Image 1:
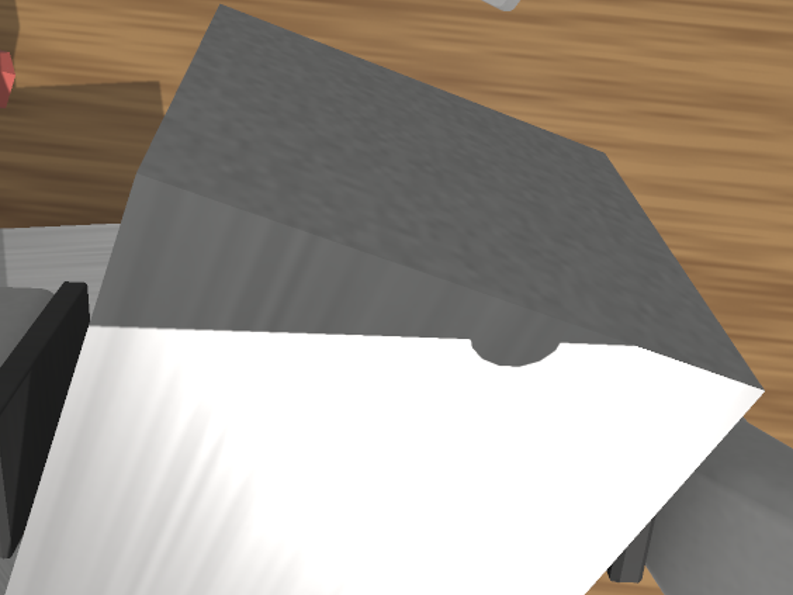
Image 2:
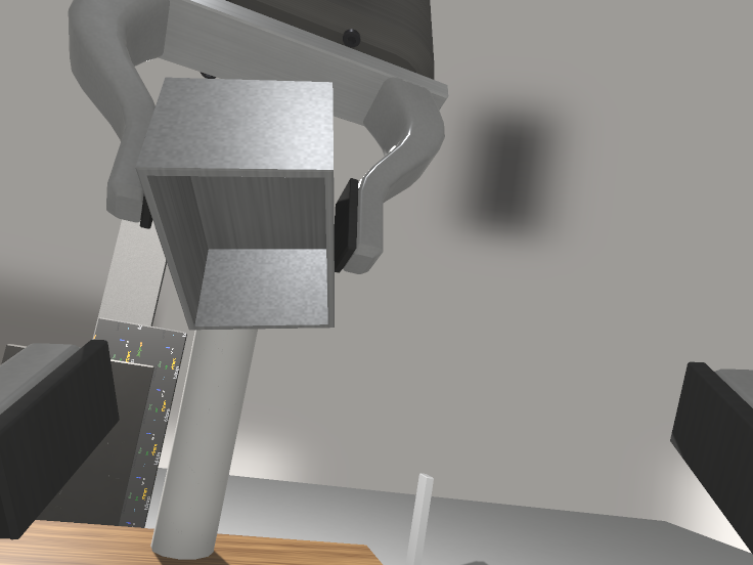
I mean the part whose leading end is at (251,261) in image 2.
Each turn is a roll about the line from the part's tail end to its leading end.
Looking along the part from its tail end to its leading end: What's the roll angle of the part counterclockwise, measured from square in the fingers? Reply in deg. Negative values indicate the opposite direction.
-20
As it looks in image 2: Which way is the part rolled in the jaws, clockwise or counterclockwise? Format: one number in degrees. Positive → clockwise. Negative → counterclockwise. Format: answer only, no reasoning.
-20
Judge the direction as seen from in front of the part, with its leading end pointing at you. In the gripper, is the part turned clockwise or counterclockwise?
counterclockwise
